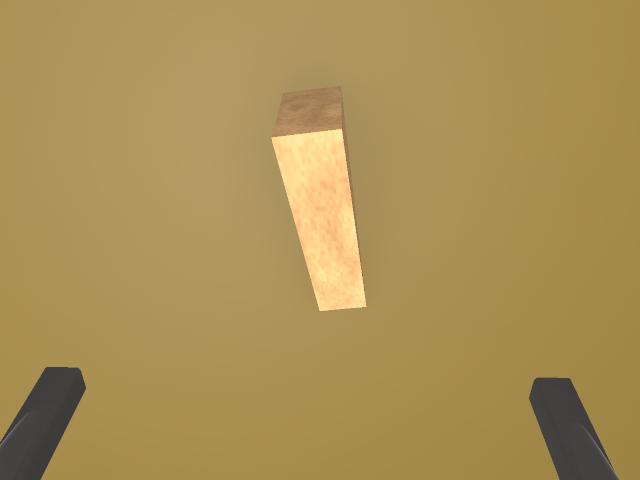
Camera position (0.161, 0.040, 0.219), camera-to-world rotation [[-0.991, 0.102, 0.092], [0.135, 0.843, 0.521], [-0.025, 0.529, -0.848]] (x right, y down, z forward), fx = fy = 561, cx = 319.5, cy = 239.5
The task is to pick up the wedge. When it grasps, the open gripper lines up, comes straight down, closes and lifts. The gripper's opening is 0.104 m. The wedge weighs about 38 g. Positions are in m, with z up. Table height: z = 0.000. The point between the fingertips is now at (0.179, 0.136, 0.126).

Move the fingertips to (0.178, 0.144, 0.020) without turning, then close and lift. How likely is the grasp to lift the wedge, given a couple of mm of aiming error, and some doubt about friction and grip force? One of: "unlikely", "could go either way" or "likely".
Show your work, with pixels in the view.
Open fingertips: (195, 196) and (455, 200)
Their height above the table: 0.020 m
Way in: clear.
The fingers overlap it by 0.014 m from their tips.
Width at the pads: 0.023 m
Once gripped, the pads press on it about 5° from head-on.
Weight: about 38 g
Center of mass: (323, 194), 0.001 m horizontally from the middle of where it's gripped
The pads can hold that.
Answer: likely

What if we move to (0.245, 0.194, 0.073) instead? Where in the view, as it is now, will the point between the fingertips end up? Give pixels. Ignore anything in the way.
(165, 400)

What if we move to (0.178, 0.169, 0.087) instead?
(331, 364)
